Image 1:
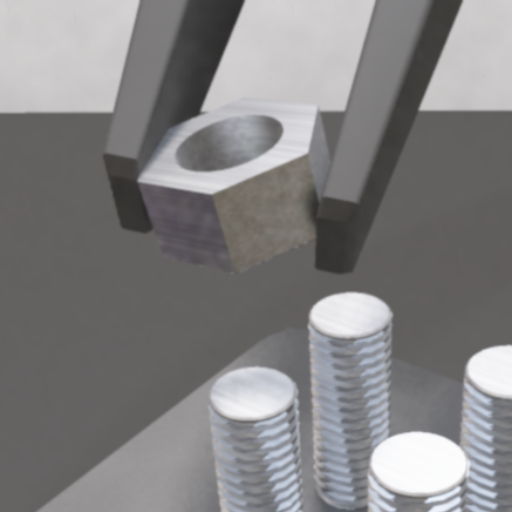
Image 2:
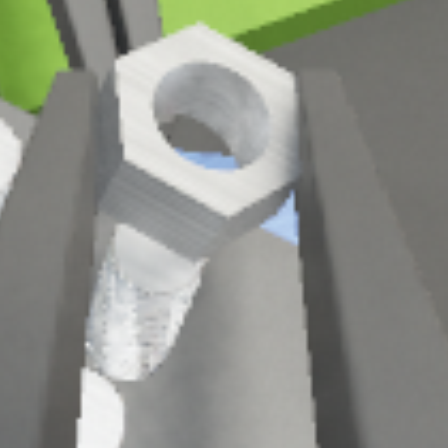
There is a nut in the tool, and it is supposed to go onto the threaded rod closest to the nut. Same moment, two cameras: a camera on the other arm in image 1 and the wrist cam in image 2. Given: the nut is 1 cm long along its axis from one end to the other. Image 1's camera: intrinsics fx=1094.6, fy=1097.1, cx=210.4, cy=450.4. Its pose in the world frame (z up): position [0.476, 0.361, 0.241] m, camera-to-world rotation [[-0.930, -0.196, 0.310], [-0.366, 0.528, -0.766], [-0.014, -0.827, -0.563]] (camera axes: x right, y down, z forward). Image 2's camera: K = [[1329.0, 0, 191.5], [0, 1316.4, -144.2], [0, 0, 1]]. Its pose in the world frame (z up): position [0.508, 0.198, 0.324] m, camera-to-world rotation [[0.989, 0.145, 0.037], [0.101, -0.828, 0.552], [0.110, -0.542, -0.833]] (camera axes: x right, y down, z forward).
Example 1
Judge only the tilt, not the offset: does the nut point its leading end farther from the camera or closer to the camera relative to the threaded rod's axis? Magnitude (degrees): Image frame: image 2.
closer, 7°
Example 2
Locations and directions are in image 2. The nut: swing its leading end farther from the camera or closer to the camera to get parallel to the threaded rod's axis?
farther
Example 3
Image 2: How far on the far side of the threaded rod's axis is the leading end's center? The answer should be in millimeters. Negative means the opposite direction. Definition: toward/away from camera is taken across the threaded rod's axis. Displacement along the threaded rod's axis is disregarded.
-1
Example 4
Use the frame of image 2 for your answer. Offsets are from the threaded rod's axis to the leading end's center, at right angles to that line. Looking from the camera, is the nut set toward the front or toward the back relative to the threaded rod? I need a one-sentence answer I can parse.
It is set toward the front.
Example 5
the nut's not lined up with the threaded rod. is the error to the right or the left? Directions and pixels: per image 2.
to the left
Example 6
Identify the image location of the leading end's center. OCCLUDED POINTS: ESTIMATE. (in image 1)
[250, 221]
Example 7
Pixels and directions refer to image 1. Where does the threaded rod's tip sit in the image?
[252, 391]
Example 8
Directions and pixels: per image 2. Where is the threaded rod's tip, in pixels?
[159, 246]
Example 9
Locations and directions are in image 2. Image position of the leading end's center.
[180, 165]
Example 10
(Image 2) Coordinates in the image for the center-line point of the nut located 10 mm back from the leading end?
[212, 115]
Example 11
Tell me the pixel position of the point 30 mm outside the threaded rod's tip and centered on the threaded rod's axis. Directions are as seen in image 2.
[201, 129]
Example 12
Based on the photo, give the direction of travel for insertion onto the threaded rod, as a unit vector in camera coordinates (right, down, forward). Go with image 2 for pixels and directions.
[-0.16, 0.62, 0.77]
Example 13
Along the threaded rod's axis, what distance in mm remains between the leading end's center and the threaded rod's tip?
24 mm
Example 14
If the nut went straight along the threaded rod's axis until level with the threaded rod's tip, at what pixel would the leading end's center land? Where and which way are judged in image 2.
[150, 254]
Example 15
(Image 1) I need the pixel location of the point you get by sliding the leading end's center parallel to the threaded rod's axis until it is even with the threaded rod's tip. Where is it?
[262, 387]
